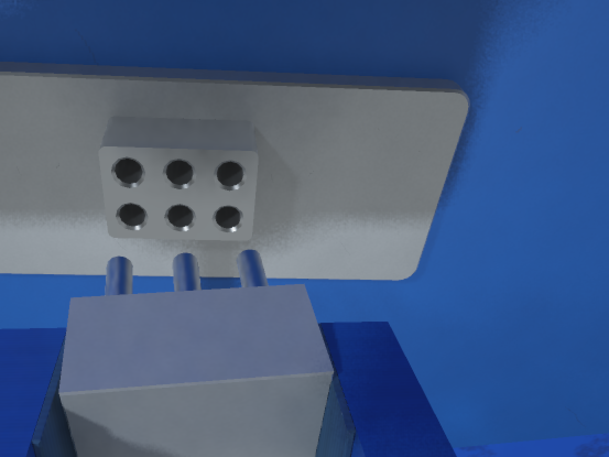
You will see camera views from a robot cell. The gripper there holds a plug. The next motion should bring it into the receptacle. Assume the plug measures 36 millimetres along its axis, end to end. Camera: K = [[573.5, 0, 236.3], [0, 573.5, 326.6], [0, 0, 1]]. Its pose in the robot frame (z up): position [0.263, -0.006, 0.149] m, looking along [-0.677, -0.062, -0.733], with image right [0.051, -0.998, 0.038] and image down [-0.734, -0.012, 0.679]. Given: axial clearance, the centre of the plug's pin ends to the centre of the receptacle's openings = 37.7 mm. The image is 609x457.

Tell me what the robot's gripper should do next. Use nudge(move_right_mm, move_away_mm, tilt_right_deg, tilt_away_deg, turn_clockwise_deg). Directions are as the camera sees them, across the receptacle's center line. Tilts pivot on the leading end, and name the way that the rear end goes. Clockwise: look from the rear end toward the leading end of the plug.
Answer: nudge(-2.4, 2.1, -5, 0, 1)
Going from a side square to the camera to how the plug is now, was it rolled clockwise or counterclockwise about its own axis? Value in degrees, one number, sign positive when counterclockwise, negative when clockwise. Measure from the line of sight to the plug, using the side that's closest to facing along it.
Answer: -3
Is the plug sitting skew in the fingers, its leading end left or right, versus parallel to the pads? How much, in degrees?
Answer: 4 deg left
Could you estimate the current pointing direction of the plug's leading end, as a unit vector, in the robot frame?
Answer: [0.00, 0.09, -1.00]
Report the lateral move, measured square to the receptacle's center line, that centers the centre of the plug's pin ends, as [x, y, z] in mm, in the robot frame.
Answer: [-2.0, 2.5, 0.0]
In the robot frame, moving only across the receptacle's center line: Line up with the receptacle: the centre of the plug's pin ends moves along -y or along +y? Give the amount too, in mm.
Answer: 3 mm +y
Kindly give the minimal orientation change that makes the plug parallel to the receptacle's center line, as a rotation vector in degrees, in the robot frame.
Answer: [-5, 0, 0]
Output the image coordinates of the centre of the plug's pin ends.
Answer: [186, 288]
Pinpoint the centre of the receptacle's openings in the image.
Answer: [179, 196]
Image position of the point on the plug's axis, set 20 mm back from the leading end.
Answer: [193, 363]
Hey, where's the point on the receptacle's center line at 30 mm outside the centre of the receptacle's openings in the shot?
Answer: [174, 271]
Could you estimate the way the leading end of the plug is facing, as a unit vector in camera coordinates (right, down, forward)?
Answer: [-0.13, -0.68, 0.72]
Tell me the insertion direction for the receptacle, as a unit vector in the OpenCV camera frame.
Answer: [-0.04, -0.68, 0.73]
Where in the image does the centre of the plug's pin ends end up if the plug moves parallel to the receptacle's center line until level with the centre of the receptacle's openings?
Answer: [190, 189]
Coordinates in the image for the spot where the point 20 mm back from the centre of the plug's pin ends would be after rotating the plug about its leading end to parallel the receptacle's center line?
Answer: [182, 362]
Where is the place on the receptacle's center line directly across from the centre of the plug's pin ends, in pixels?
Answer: [173, 295]
